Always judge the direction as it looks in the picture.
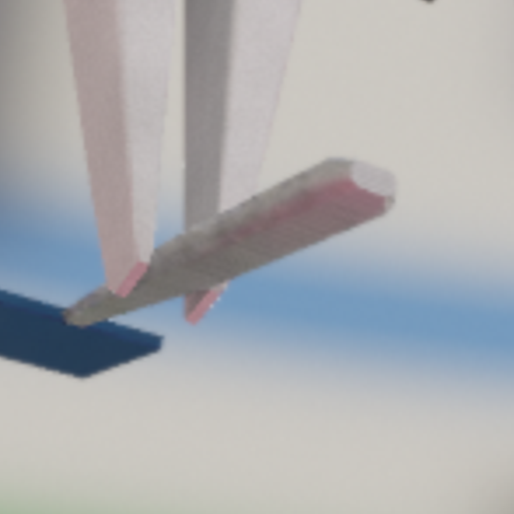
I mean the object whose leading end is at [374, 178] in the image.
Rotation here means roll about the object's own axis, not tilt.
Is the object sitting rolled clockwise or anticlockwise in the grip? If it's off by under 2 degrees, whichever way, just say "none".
anticlockwise
